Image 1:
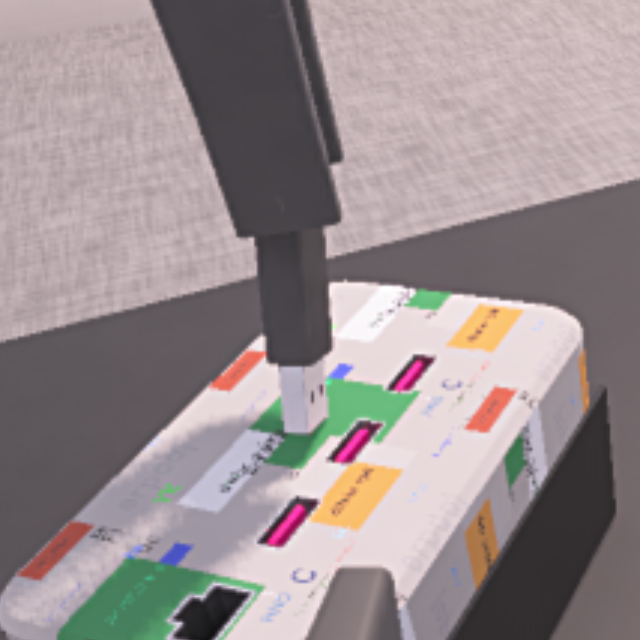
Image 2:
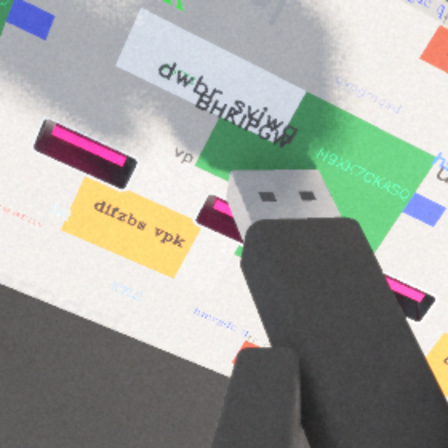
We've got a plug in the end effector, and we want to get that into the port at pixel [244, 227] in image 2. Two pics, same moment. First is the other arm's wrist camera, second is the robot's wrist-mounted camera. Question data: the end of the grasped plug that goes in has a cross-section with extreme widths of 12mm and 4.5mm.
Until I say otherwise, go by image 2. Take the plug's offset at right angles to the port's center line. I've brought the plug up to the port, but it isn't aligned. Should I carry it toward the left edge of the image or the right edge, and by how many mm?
The left edge, 2.9 mm
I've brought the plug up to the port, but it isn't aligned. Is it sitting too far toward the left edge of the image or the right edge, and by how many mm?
The right edge, 2.9 mm
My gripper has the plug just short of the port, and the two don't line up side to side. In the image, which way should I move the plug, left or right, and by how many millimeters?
Left, 2.9 mm
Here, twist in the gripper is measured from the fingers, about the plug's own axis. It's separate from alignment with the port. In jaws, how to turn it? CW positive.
-13°
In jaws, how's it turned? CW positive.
+13°
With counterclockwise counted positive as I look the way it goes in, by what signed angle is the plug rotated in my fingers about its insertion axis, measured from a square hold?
-13°
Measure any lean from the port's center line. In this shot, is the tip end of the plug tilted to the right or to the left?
It's tilted to the left.
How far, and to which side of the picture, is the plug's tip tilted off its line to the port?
20° to the left
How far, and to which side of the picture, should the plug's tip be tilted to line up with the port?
20° to the right
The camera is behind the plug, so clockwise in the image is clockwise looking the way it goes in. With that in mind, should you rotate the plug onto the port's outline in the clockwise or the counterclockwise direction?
Rotate it in the clockwise direction.
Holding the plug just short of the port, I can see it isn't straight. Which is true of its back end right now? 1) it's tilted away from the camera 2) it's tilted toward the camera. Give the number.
1
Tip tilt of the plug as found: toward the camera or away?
As found, the tip is tilted 6° toward the camera.
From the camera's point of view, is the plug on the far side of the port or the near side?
The near side
